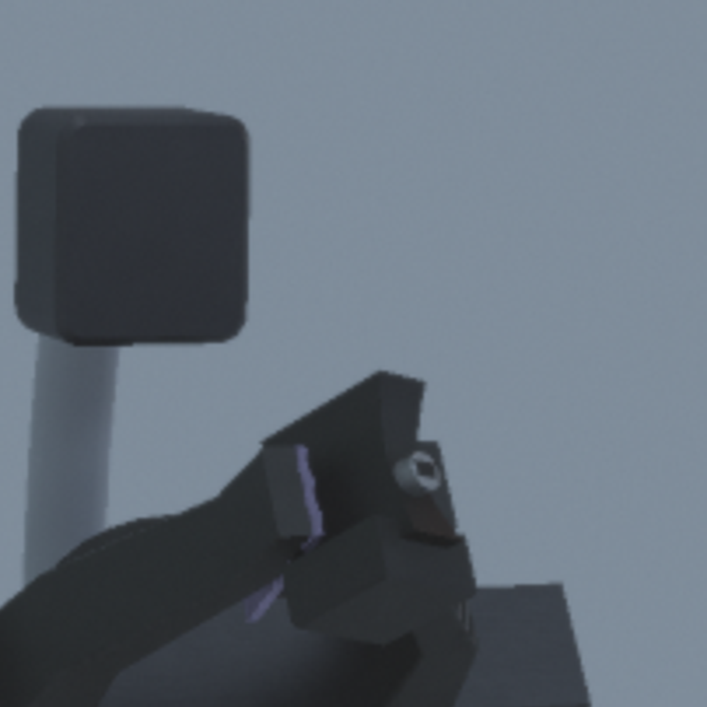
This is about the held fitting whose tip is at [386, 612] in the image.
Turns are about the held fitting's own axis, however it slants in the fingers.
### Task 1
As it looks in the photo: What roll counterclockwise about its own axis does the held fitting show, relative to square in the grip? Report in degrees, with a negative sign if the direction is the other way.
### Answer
-26
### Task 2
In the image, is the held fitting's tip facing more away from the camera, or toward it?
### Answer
Toward
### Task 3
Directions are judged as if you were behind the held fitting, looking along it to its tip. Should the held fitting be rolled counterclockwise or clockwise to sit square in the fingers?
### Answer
Clockwise
